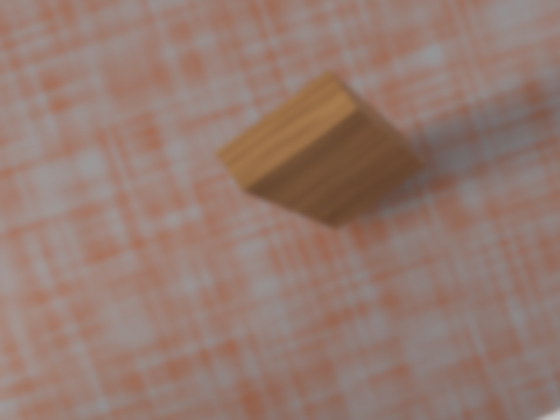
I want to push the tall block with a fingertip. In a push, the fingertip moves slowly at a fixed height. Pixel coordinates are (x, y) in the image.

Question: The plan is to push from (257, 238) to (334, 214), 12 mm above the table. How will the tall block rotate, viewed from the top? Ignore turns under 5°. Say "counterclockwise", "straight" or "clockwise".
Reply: counterclockwise
